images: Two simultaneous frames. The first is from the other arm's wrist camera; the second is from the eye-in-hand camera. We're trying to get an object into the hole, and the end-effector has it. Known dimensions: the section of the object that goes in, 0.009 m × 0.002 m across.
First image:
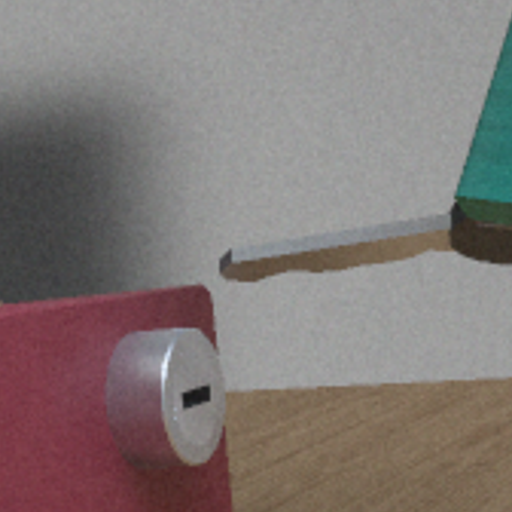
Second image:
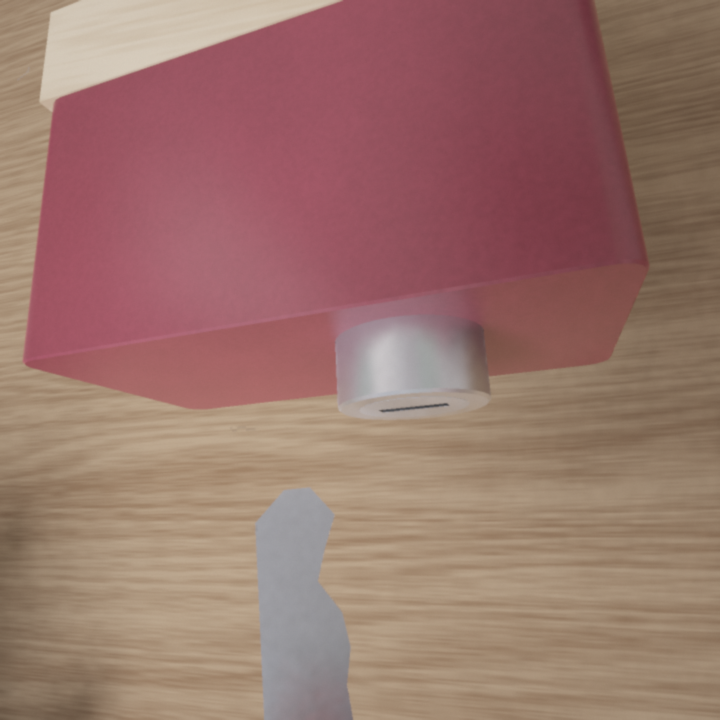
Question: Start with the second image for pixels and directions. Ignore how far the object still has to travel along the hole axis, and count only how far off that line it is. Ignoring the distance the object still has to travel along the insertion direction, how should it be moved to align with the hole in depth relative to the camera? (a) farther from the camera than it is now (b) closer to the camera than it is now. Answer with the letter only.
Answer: a
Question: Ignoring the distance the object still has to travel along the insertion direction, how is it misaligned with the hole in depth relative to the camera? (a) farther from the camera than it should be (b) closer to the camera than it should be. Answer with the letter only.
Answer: b
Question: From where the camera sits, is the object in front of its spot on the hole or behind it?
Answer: in front
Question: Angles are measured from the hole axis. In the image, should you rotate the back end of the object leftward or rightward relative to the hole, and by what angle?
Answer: Leftward, 3.6°
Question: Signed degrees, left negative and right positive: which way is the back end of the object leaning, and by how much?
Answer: +3.6°
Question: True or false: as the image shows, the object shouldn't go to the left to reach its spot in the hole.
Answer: True
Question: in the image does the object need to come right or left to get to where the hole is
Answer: right
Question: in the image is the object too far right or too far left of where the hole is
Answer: too far left
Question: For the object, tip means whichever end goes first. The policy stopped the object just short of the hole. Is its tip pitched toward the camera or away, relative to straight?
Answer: Its tip is pitched away from the camera.
